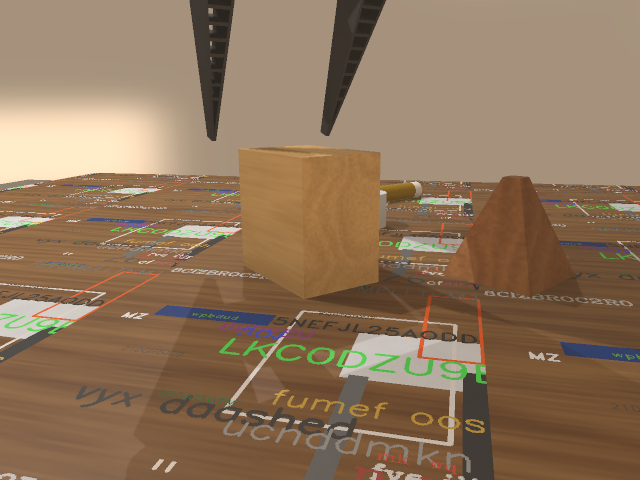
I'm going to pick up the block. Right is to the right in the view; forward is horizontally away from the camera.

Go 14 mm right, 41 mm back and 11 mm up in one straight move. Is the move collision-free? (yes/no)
yes
